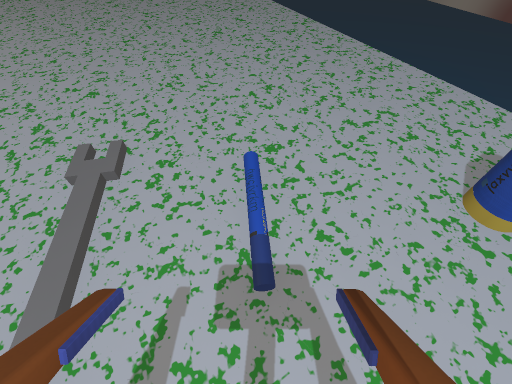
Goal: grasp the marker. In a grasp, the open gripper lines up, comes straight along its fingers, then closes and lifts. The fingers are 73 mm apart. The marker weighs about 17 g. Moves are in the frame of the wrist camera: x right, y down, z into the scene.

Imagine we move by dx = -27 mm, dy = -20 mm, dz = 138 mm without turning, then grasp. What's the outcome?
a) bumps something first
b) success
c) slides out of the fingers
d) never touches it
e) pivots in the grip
a

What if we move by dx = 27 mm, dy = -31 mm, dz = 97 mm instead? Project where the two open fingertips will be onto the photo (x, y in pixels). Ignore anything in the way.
[231, 197] and [329, 197]

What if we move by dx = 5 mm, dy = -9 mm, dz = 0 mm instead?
[139, 266] and [350, 267]
